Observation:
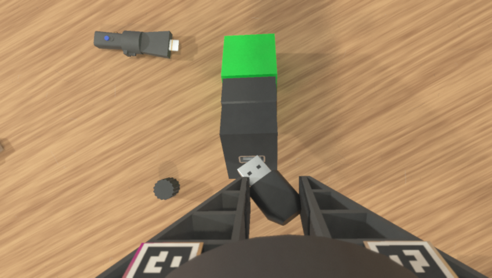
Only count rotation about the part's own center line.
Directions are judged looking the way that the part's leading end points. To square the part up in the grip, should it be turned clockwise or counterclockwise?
clockwise
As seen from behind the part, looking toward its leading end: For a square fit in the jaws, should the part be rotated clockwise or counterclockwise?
clockwise
